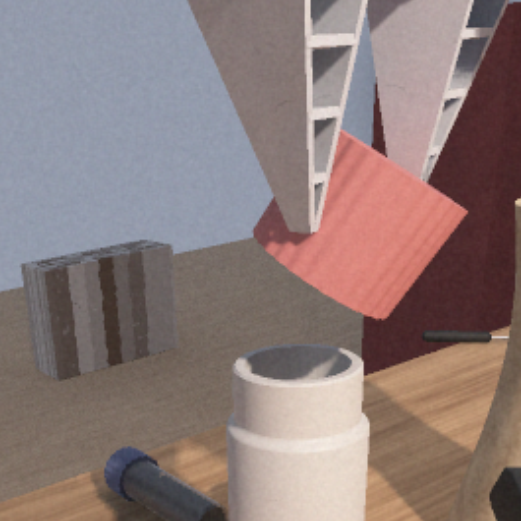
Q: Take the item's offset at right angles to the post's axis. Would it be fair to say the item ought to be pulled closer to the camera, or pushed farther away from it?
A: pushed

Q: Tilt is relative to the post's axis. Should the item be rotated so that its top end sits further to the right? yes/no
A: no

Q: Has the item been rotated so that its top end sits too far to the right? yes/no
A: yes

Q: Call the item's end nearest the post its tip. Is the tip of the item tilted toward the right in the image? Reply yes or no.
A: no

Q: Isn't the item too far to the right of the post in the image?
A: Yes

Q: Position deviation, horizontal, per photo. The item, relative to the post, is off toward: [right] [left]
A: Right

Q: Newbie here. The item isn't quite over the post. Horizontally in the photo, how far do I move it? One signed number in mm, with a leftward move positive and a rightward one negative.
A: +5.3 mm
